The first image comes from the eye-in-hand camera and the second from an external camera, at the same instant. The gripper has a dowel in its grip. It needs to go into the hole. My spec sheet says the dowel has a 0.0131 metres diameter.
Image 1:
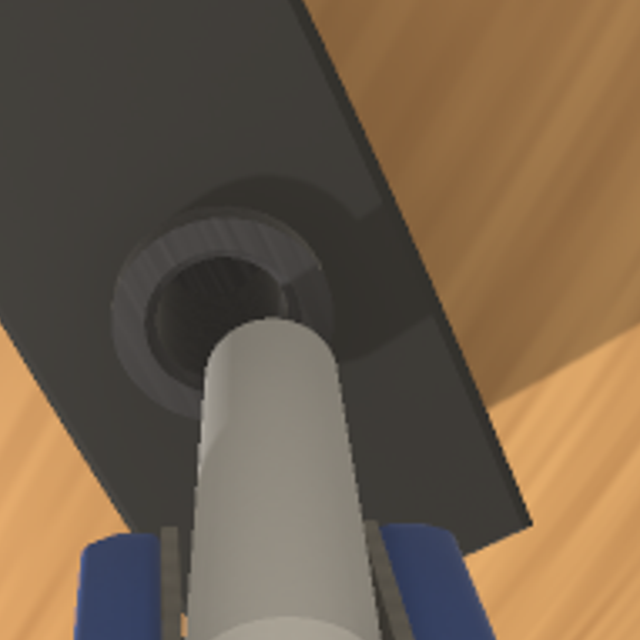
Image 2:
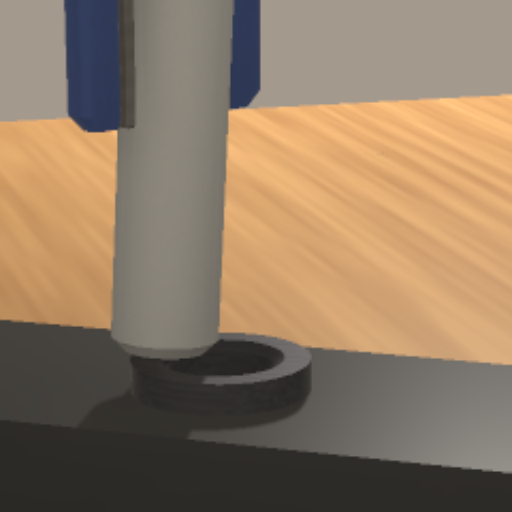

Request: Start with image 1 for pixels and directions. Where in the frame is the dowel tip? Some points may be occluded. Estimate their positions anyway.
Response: (271, 372)
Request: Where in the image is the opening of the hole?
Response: (223, 323)
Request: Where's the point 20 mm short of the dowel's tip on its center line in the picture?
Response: (275, 474)
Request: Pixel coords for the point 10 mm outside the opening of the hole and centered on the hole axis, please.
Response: (229, 366)
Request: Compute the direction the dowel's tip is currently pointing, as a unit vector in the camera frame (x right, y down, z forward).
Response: [0.04, -0.33, 0.94]
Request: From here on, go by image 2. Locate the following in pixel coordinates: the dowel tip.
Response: (164, 349)
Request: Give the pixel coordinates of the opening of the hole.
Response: (220, 357)
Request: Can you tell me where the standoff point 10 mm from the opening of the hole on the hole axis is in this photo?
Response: (219, 278)
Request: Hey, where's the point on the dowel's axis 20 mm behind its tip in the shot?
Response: (170, 188)
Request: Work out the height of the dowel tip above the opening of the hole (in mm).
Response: 1.0
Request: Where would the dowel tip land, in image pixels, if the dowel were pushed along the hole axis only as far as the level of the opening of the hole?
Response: (164, 357)
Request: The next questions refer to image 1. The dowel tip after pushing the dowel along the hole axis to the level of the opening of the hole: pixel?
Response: (270, 367)
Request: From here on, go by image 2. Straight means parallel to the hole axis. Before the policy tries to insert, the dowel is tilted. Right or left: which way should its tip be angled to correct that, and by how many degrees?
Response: Right, 3.2 degrees
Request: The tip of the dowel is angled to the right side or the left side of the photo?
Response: It is angled to the left side.
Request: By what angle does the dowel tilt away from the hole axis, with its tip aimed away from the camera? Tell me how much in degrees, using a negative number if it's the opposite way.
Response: -2.9
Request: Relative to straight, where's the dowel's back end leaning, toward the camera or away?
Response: It's leaning away from the camera.
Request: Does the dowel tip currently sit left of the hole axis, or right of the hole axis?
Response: Left
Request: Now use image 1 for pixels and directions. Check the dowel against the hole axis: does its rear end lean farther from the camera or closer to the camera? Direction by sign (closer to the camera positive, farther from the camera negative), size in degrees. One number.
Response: 0.8
